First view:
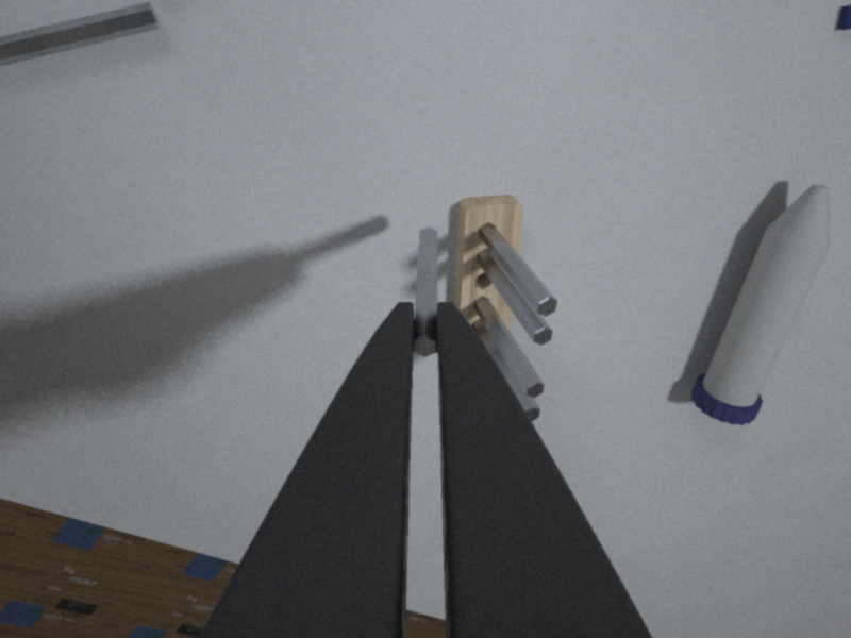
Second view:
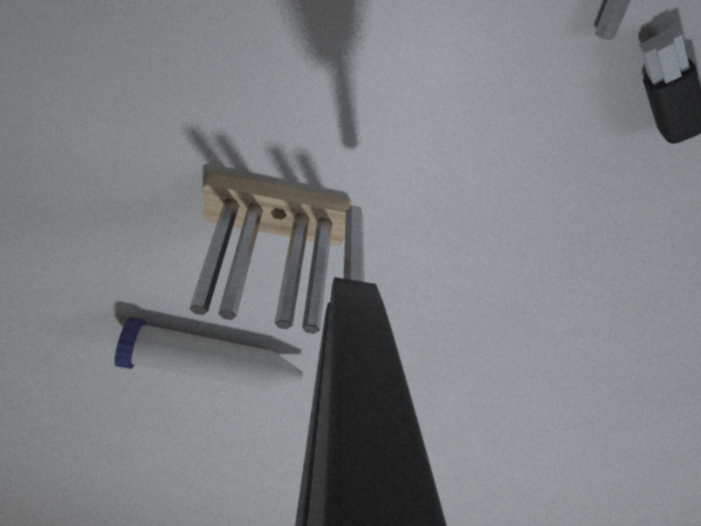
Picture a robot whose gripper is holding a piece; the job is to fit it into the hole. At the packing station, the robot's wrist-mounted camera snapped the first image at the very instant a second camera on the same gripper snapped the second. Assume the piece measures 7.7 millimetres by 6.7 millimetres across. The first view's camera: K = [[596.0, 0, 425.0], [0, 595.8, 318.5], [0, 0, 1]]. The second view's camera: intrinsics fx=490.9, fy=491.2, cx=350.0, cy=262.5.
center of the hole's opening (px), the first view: (483, 281)
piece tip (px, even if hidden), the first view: (428, 235)
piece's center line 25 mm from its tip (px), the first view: (427, 266)
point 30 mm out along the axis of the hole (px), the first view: (506, 316)
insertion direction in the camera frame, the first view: [-0.23, -0.52, 0.82]
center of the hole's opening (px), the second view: (278, 213)
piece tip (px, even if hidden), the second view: (354, 211)
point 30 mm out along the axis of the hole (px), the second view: (268, 259)
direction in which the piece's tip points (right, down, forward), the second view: [0.01, -0.58, 0.81]
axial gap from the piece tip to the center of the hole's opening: 19.5 mm
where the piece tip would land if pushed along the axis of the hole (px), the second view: (356, 182)
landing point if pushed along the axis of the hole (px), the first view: (417, 215)
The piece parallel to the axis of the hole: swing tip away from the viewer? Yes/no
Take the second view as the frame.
no
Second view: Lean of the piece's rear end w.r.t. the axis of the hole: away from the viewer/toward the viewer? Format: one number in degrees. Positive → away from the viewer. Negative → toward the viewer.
-14
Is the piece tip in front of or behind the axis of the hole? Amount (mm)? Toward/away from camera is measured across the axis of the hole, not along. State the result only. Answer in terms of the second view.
in front, 28.3 mm
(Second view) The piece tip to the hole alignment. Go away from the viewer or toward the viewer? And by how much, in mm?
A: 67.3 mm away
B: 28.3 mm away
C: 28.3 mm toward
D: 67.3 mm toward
B
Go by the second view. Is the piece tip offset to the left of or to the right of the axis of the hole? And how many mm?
right, 34.5 mm
